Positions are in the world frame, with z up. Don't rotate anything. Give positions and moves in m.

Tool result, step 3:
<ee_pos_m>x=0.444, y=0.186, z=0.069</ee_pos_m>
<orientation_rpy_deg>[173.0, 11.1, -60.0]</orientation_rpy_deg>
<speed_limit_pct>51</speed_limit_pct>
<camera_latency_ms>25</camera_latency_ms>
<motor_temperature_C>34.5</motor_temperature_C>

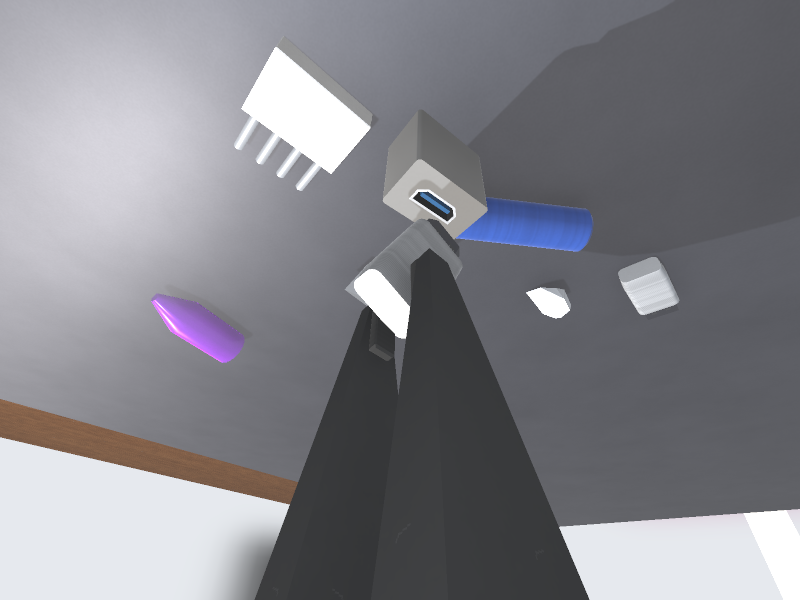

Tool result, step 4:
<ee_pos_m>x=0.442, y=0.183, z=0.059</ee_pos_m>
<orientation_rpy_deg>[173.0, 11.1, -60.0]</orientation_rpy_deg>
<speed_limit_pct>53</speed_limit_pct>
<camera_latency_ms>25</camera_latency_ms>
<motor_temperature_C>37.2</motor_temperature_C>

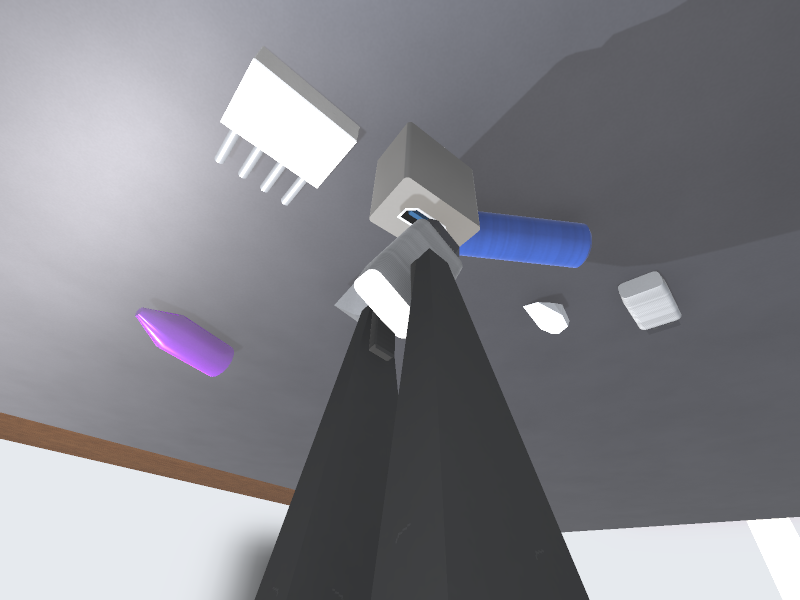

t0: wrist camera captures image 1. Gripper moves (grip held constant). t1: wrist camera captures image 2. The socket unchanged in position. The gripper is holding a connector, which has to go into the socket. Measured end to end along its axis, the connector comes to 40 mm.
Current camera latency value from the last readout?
25 ms
